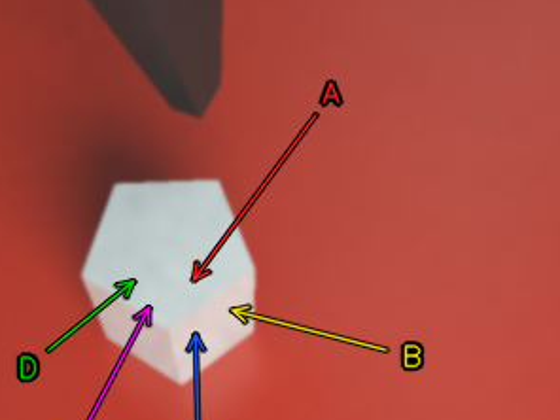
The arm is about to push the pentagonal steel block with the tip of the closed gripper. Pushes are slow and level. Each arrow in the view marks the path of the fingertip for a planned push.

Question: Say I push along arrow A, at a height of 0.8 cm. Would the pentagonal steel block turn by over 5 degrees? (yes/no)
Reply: no

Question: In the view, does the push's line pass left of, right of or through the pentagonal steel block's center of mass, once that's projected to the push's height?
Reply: Through it

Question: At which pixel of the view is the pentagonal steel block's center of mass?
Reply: (174, 281)

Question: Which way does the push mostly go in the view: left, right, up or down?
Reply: down

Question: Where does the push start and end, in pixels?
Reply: From (316, 114) to (194, 279)
